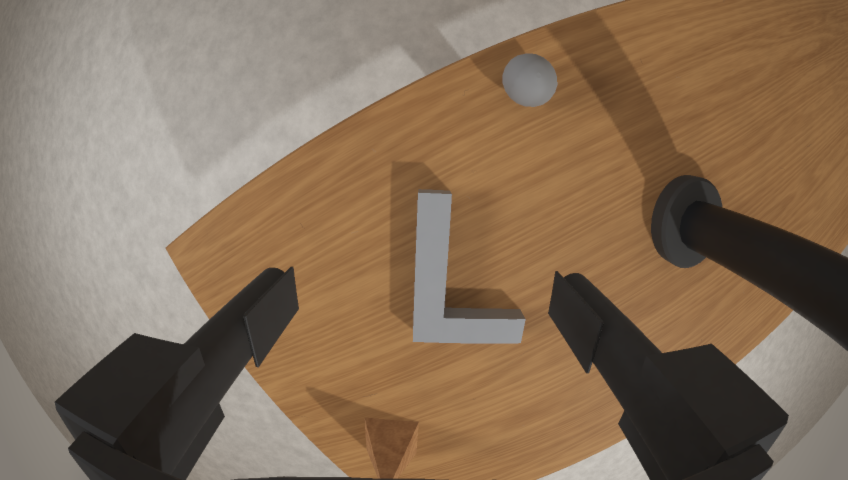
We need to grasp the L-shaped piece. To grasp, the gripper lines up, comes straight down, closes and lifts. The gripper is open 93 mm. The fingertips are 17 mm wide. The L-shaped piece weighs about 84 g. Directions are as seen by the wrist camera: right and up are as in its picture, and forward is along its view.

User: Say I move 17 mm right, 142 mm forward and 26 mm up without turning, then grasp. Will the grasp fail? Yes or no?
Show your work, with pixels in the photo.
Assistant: Open fingertips: [385, 228] and [505, 231]
Their height above the table: 14 mm
Way in: clear.
The fingers overlap it by 5 mm from their tips.
Width at the pads: 27 mm
Once gripped, the pads press on it about 5° from head-on.
Weight: about 84 g
Center of mass: [450, 291], 56 mm horizontally from the middle of where it's gripped
The pads can hold that.
Answer: No

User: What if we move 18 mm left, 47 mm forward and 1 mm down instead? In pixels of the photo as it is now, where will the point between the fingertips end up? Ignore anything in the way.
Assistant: [387, 279]

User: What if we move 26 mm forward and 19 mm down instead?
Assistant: [423, 327]

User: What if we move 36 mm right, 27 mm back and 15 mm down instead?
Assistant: [548, 356]

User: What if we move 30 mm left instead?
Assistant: [340, 291]

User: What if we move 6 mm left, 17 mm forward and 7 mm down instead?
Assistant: [409, 304]

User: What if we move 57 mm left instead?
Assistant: [272, 289]
